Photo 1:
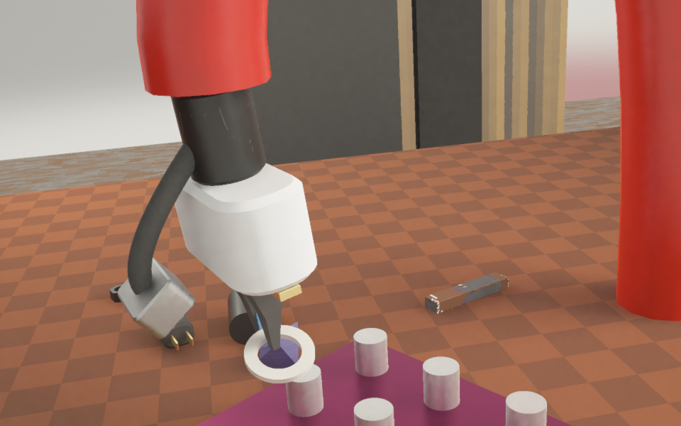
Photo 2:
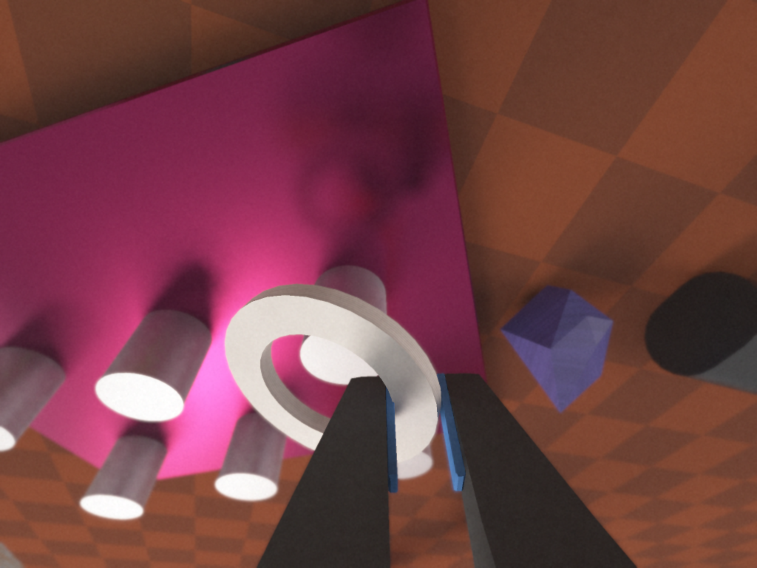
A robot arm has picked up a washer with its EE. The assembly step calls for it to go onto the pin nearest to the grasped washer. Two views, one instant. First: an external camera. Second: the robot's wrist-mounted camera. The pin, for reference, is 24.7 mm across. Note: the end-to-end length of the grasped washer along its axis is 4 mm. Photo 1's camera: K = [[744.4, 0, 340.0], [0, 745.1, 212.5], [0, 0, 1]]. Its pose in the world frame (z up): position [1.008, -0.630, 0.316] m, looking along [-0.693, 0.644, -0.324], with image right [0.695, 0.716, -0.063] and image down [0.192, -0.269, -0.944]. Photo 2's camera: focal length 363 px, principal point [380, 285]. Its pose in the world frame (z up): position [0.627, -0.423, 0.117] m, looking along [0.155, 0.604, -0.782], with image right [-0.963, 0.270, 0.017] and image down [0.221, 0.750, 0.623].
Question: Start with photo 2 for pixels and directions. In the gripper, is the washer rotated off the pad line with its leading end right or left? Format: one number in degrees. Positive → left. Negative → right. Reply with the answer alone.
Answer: -19

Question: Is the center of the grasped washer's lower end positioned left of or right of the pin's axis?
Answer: Left

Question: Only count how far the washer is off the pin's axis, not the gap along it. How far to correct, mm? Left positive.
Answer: -2.5 mm

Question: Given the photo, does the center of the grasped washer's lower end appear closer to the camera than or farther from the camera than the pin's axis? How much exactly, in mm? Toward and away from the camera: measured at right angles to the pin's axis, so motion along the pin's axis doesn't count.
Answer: 15.6 mm closer

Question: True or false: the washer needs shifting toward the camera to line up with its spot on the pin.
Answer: False

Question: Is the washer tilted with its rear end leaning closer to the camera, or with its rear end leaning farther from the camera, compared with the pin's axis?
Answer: Closer

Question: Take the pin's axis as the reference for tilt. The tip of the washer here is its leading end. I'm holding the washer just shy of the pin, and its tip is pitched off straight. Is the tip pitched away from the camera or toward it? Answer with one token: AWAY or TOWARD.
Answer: AWAY

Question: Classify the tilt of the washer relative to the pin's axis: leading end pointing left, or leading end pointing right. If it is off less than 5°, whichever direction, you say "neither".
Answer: Right

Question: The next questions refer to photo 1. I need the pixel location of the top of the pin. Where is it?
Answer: [302, 372]

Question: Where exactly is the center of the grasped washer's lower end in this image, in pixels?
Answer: [279, 355]

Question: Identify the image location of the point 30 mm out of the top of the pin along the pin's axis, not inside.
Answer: [299, 333]

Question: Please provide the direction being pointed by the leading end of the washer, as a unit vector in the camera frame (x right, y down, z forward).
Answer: [-0.03, 0.78, 0.62]

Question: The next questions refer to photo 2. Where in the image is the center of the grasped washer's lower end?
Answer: [332, 376]

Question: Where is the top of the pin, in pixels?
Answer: [344, 357]

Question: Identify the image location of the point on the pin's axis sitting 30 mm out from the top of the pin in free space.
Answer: [336, 464]

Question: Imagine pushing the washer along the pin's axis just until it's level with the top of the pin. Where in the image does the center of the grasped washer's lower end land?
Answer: [338, 316]

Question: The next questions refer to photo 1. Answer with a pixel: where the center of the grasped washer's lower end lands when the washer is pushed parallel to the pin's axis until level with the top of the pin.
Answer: [282, 379]

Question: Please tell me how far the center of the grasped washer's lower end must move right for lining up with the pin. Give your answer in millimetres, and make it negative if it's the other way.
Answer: 14.4

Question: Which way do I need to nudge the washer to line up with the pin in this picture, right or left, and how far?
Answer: Right, 14.4 mm
